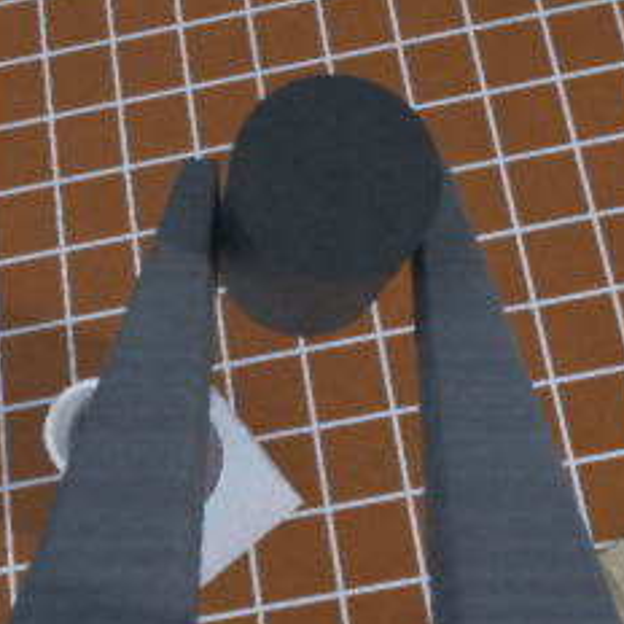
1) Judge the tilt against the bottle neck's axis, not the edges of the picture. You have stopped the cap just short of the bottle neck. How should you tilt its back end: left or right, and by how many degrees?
Left, 9°
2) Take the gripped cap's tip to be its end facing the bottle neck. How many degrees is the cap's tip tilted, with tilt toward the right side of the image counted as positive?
-9°
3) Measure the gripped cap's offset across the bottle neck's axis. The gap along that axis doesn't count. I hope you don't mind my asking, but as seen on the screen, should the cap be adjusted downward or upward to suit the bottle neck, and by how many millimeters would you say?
Downward, 16.1 mm
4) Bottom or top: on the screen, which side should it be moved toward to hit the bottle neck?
bottom
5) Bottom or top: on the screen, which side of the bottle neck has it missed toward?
top
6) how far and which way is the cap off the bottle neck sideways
27.2 mm right
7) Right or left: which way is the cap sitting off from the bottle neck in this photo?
right
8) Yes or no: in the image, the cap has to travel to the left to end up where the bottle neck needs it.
Yes
